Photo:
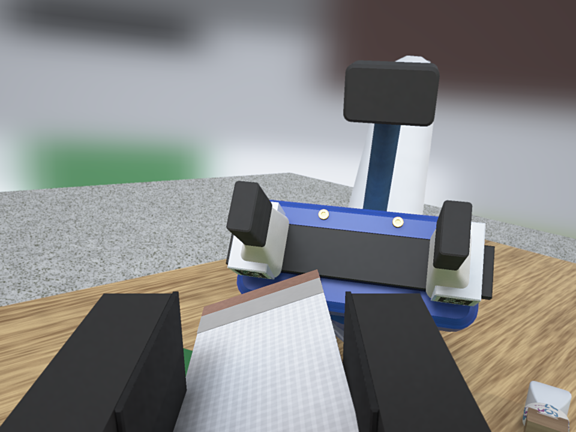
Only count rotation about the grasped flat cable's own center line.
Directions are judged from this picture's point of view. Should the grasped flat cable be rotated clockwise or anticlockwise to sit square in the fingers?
clockwise

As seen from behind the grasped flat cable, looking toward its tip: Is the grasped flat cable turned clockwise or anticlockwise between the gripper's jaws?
anticlockwise
